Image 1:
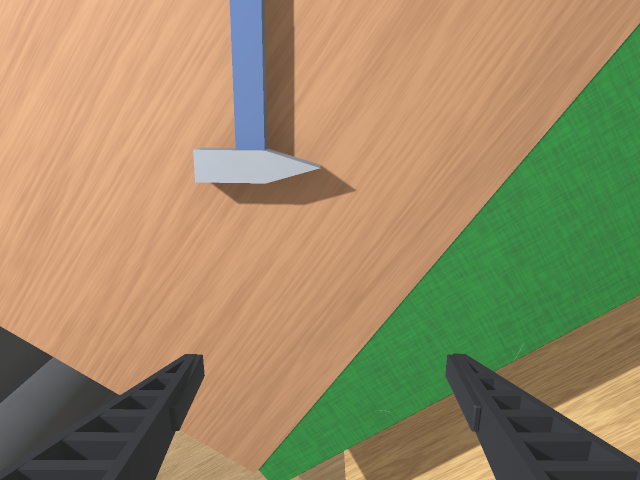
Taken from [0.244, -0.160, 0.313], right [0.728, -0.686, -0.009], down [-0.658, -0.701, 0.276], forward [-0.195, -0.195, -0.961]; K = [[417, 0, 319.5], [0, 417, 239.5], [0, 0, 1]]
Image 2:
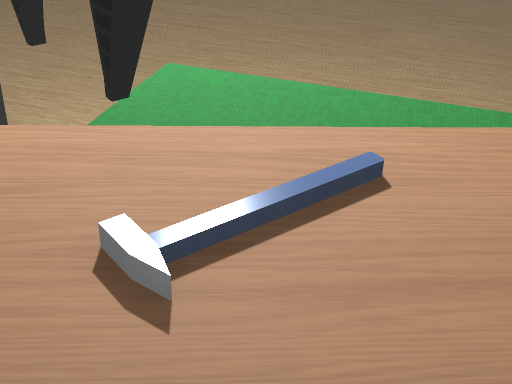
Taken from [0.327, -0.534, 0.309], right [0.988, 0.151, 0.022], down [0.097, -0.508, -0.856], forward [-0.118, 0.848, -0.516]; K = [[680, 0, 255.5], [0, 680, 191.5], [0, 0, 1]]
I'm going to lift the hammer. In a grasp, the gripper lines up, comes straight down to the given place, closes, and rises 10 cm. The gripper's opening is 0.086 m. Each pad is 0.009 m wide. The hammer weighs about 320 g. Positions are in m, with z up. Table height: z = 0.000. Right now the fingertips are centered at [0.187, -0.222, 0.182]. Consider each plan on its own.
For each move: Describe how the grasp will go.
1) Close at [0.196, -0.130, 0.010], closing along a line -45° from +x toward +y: It's held firmly, and lifts cleanly.
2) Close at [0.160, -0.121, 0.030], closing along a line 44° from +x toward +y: The fingers miss it, and close on air.
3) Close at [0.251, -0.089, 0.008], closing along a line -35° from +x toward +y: It swings in the fingers, since they grip too far from its center of mass.
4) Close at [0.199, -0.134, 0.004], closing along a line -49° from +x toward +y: It's held firmly, and lifts cleanly.
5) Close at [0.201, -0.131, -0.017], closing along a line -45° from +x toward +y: A finger hits the table on the way in.
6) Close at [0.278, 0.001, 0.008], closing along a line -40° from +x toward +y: A finger hits the hammer on the way in.
